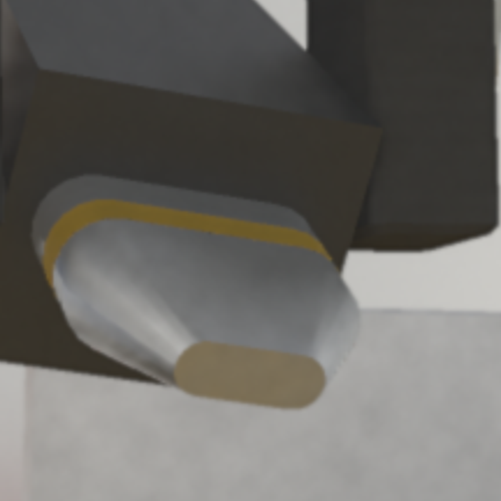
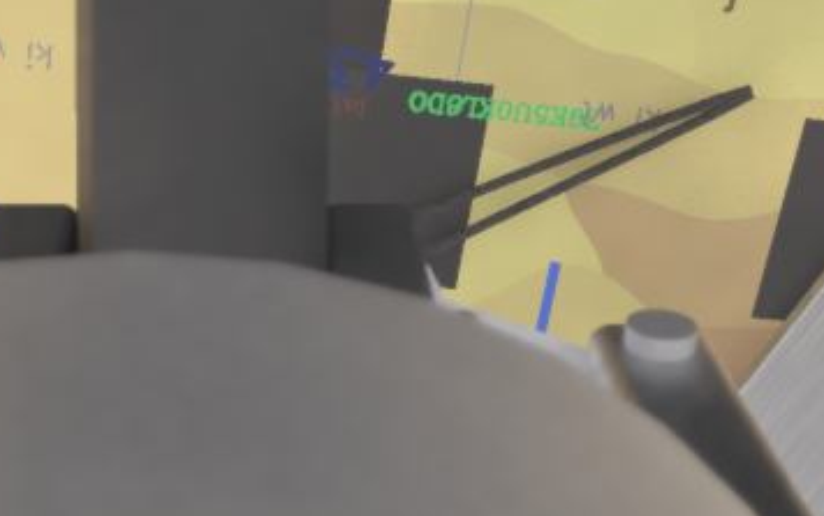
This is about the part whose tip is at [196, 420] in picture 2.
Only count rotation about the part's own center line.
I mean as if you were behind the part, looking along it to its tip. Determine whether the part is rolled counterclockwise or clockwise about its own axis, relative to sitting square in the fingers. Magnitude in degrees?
8.3° counterclockwise

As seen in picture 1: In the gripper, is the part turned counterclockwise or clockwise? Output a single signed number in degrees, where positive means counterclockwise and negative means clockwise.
-8.3
